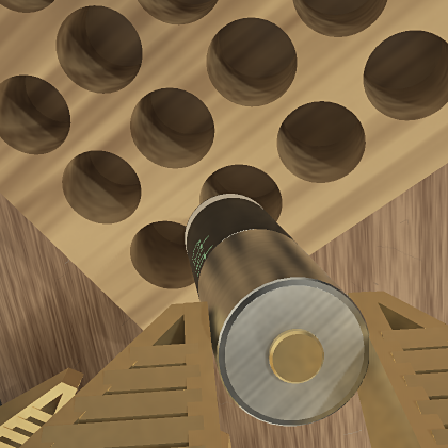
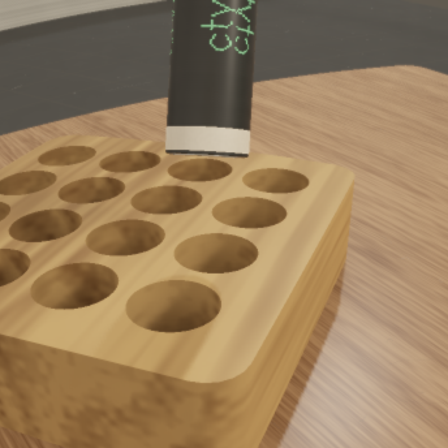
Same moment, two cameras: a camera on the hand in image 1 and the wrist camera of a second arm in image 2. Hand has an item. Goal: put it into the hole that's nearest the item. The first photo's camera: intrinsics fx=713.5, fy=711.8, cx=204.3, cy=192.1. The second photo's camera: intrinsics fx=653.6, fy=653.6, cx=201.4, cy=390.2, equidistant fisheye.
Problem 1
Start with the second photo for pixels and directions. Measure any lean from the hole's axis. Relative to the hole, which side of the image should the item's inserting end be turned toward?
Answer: Right
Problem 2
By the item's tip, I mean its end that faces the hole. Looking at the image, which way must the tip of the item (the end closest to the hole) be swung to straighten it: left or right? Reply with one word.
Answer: right
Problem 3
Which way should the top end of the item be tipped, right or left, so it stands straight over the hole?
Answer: It should be tipped left.
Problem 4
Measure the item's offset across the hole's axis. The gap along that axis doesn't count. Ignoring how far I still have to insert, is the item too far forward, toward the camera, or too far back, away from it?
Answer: It's too far back.
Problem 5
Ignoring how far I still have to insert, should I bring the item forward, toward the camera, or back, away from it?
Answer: I should bring it forward.
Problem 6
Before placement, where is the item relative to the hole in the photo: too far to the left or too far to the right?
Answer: It's too far to the left.
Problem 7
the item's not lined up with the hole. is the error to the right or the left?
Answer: to the left
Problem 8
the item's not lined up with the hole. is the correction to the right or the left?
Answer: to the right
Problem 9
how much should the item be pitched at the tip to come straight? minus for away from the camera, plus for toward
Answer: -21°
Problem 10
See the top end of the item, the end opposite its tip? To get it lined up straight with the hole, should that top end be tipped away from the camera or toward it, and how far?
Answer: Toward the camera, 21 degrees.
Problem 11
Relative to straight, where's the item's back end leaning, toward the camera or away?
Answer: It's leaning away from the camera.
